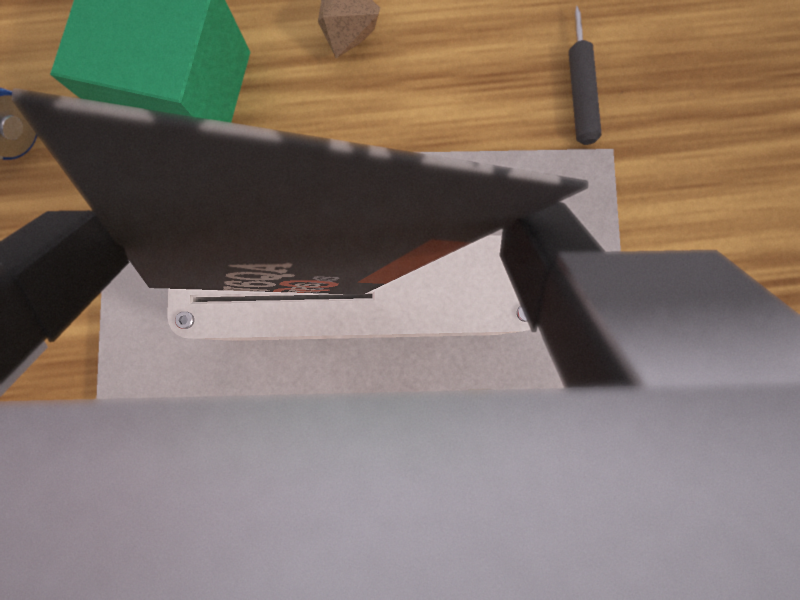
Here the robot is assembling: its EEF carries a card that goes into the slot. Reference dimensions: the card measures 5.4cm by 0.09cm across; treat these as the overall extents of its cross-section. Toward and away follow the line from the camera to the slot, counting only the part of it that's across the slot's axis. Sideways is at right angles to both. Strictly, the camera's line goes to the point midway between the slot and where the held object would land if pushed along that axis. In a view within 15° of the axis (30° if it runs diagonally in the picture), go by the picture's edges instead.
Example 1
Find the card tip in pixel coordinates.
(264, 290)

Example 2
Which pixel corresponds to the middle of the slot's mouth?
(282, 297)

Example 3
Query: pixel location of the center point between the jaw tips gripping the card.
(312, 231)

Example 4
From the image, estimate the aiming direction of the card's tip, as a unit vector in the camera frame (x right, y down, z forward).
[-0.38, 0.14, 0.92]

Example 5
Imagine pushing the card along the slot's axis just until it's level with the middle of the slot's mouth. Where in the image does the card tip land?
(282, 297)

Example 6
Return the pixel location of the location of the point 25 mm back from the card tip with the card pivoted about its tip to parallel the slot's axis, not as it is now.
(231, 275)

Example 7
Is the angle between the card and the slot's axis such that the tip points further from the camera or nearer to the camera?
further

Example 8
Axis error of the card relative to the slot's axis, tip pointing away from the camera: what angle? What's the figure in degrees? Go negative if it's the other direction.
+19

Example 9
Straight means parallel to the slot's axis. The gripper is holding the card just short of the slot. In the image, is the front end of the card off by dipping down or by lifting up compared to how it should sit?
down

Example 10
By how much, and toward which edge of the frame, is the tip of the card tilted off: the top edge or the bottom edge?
11° toward the bottom edge

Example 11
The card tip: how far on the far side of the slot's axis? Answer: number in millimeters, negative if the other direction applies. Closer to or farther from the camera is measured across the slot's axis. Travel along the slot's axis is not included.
0

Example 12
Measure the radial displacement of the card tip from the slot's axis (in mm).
0
